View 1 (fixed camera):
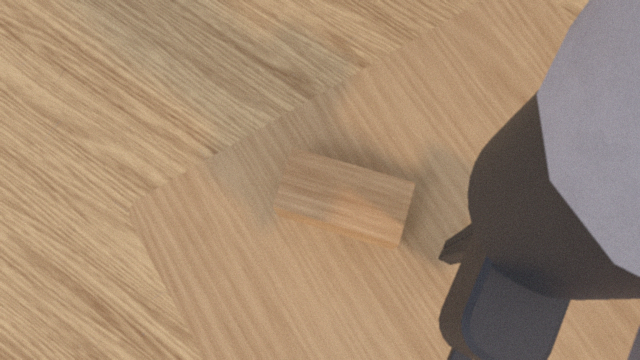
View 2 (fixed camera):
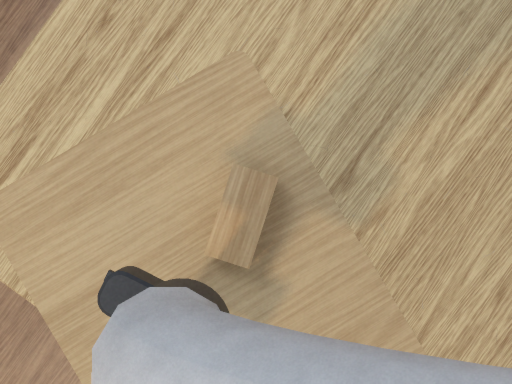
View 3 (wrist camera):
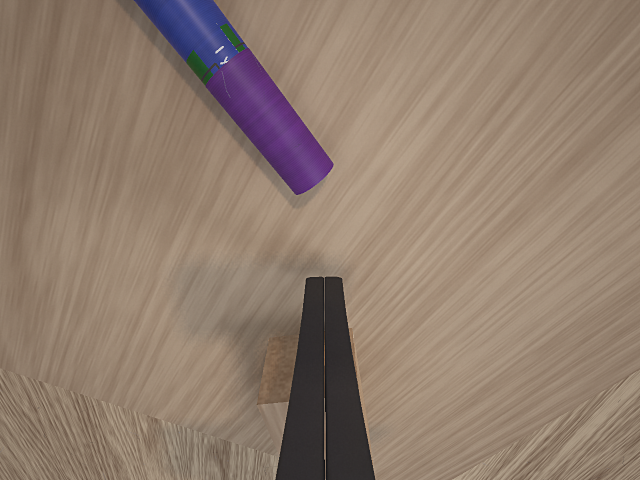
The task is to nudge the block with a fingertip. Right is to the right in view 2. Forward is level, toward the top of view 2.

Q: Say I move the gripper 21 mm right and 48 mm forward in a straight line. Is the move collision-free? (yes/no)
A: no
